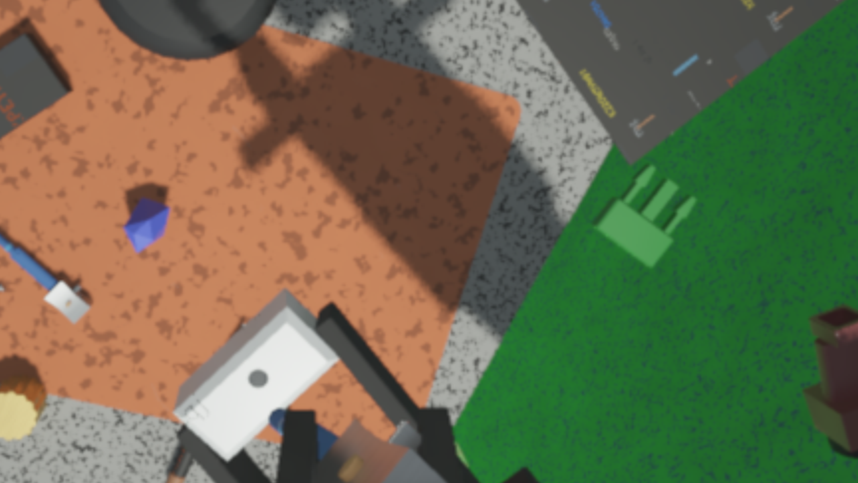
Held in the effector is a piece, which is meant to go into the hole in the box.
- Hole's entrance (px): [258, 378]
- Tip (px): [278, 418]
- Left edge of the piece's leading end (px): [267, 419]
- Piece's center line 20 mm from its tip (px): [309, 441]
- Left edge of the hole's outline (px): [247, 378]
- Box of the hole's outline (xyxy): [247, 368, 268, 388]
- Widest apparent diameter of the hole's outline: 21 px
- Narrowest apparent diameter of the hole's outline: 20 px
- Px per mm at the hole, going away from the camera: 4.1
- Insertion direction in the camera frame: [-0.07, -0.24, 0.97]
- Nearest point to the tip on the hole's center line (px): [257, 433]
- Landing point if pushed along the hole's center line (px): [276, 365]
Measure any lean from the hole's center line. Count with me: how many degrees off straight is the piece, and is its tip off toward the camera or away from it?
16 degrees, away from the camera.
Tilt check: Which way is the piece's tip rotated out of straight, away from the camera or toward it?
The tip is rotated 16° away from the camera.
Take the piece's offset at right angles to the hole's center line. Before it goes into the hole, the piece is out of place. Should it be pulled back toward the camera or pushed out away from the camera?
Pushed out
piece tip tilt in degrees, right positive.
-14
